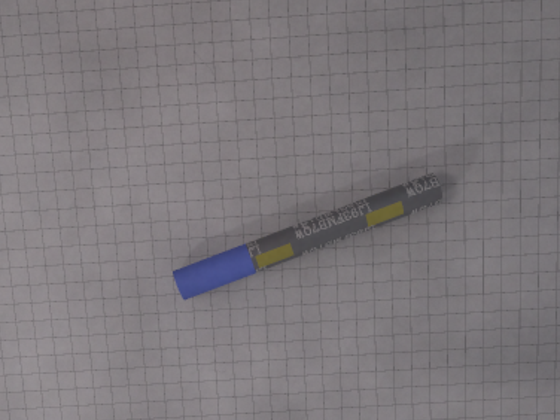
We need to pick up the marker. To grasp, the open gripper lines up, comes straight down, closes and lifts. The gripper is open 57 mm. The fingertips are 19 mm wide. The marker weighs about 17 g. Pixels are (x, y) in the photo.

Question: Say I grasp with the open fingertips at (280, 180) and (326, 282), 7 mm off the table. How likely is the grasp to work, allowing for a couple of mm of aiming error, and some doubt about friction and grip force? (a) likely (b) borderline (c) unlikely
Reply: a
